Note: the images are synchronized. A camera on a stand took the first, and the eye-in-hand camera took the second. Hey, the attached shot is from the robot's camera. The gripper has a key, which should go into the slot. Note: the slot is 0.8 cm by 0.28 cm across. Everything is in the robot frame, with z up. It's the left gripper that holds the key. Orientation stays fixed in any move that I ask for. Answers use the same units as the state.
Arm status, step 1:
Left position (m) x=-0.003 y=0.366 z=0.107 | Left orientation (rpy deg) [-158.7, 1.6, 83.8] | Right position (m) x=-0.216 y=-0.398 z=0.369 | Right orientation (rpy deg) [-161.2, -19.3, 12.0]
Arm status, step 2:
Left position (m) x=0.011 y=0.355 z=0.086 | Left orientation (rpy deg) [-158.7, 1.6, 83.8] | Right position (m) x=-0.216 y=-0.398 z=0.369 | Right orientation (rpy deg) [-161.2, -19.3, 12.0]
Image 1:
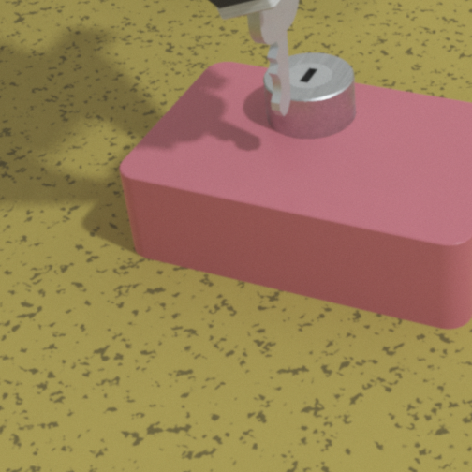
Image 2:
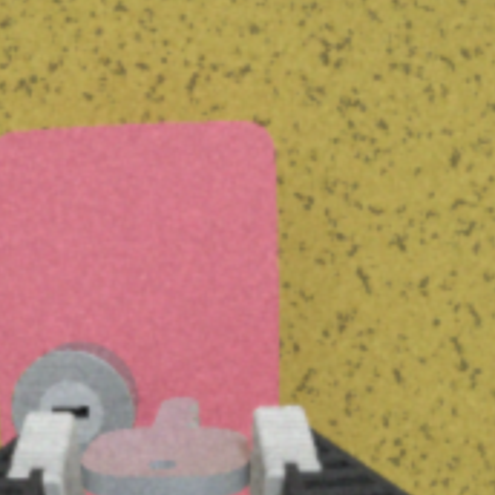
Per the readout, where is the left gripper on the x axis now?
0.011 m

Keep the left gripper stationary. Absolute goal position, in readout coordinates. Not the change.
x=0.011 y=0.355 z=0.086
